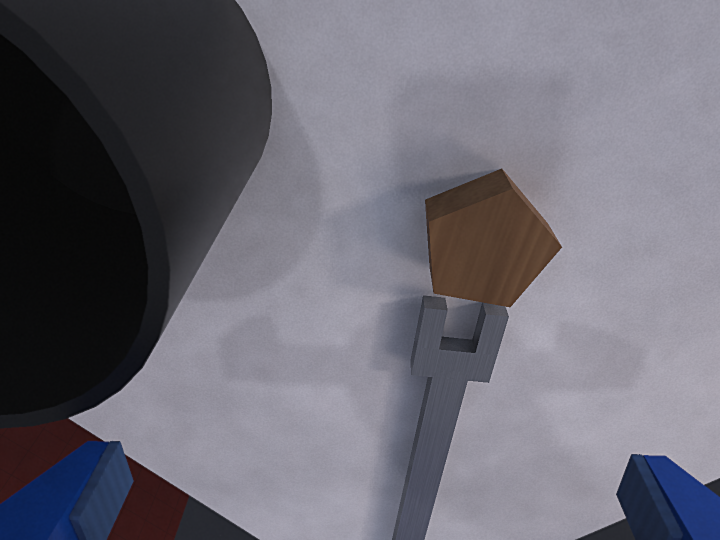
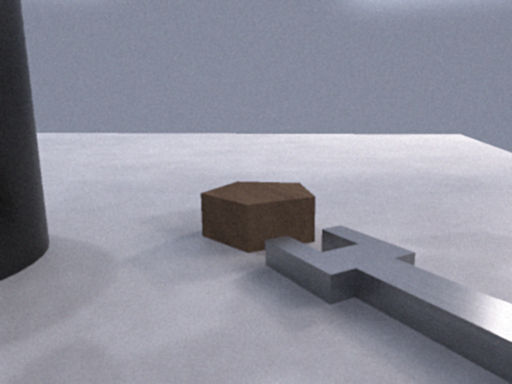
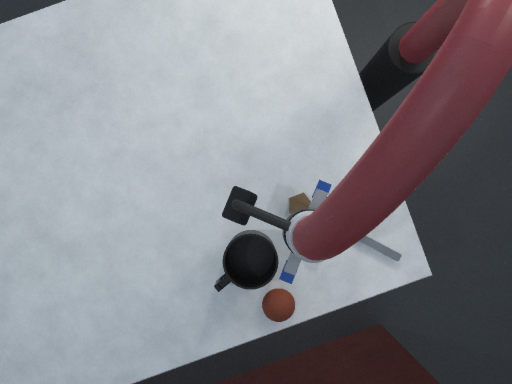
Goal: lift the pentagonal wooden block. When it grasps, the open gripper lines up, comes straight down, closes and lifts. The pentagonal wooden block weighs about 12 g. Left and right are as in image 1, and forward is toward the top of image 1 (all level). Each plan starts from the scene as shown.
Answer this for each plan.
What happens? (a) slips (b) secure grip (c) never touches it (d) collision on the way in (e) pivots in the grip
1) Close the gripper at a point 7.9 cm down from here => d
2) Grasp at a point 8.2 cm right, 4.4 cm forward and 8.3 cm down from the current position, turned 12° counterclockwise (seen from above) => d
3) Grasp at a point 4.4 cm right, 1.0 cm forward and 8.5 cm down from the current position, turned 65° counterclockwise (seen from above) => d
